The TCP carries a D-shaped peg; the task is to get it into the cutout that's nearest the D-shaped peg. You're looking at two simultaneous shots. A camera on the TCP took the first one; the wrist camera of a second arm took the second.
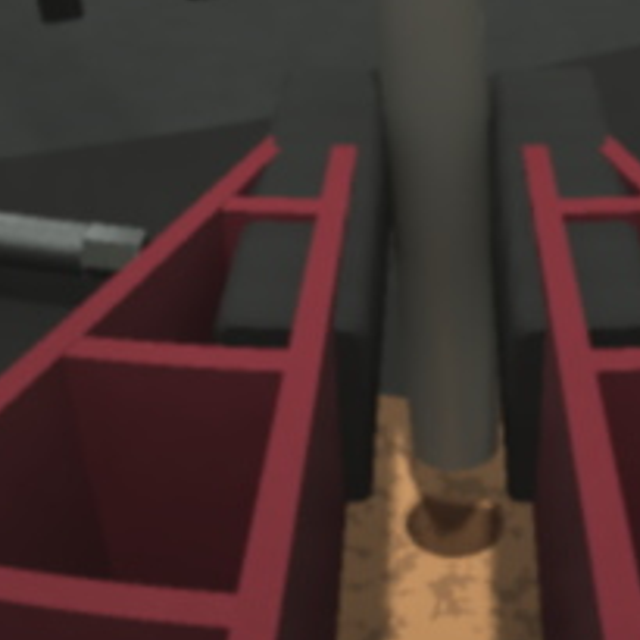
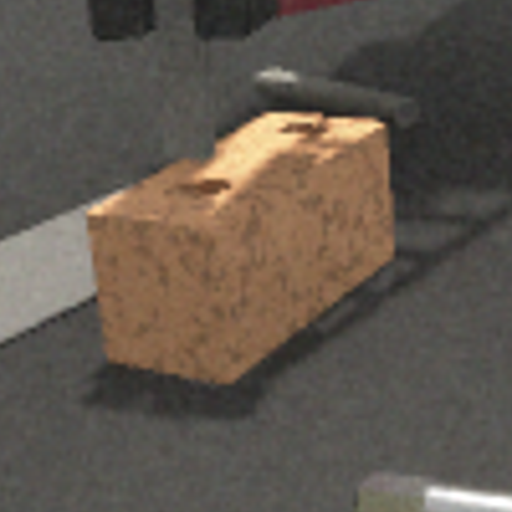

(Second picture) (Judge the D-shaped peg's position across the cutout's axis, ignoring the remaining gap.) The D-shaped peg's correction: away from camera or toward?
Away from the camera.
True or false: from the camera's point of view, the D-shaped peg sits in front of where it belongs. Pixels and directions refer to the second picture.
True
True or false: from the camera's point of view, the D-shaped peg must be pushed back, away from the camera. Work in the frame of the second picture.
True
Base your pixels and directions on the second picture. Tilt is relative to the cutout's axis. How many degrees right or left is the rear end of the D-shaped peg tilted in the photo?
2.4° right.
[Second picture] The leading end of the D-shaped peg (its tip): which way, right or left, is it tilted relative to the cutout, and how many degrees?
Left, 2.4°
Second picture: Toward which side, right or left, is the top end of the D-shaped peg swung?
right
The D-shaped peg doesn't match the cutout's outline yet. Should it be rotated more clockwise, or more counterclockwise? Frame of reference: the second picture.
It should be rotated more clockwise.
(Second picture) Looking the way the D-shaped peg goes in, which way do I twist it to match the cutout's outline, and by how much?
Clockwise, 12.1°
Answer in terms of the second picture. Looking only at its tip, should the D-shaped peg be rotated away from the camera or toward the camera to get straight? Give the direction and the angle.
Toward the camera, 2.1°
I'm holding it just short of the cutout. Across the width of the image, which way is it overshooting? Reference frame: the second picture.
To the left.
